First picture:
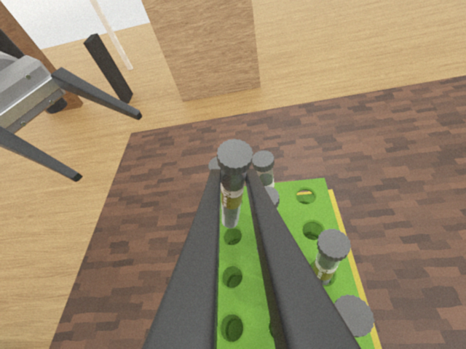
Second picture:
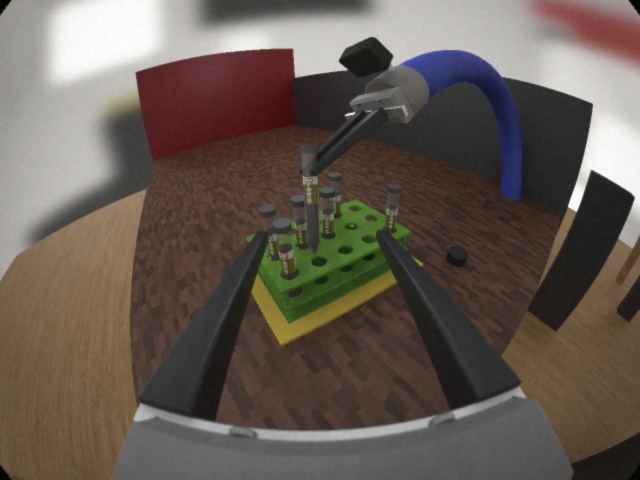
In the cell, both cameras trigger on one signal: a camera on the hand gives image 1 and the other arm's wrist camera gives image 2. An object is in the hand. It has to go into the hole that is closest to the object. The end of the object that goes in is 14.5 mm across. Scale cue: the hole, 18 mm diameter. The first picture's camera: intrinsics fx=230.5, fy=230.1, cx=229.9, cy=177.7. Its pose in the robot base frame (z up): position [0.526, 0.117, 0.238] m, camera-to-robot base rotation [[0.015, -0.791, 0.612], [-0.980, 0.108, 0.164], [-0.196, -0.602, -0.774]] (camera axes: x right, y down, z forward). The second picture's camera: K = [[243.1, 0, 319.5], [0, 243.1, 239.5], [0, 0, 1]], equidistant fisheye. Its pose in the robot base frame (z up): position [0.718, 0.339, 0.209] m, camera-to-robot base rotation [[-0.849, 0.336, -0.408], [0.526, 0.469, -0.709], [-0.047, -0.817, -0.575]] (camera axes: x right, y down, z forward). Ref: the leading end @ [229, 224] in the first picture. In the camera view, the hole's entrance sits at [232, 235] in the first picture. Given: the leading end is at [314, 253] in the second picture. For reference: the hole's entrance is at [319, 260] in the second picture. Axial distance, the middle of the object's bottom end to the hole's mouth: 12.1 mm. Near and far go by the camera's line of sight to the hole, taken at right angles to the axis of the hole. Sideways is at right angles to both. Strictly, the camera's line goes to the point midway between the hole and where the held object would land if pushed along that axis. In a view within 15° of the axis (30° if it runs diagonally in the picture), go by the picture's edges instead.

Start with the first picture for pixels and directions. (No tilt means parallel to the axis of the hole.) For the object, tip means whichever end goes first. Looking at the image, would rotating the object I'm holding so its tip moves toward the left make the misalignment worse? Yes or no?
Yes

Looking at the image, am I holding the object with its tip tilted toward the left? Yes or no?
Yes

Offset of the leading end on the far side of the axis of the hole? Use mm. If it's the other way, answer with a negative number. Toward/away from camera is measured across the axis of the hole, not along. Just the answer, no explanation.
4.7

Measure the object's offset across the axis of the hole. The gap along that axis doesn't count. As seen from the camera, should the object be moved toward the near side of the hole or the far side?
near

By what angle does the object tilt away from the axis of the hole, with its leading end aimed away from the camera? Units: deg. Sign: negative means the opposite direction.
12

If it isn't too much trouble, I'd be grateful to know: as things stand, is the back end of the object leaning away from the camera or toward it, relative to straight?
Toward
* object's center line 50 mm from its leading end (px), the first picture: [231, 203]
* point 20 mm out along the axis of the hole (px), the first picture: [227, 226]
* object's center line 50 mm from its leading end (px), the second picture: [311, 208]
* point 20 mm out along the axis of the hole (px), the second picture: [318, 246]
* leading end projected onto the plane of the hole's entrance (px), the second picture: [315, 262]
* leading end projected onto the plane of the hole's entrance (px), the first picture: [232, 230]
